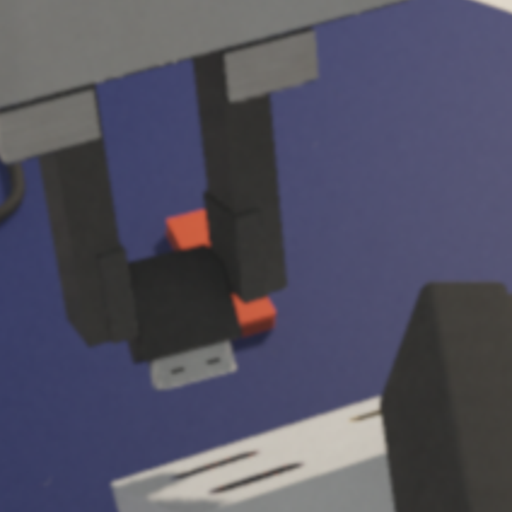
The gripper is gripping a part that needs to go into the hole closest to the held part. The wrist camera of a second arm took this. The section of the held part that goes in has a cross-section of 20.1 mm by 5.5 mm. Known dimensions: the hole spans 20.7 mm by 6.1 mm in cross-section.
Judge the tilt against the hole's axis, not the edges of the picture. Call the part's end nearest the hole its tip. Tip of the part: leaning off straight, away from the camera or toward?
Toward
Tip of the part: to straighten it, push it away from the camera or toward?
Away
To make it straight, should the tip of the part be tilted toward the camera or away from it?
The tip should be tilted 6° away from the camera.
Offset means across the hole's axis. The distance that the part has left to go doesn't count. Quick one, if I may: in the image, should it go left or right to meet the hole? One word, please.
left
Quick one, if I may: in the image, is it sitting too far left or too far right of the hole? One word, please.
right
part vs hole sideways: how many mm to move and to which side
0.9 mm, left
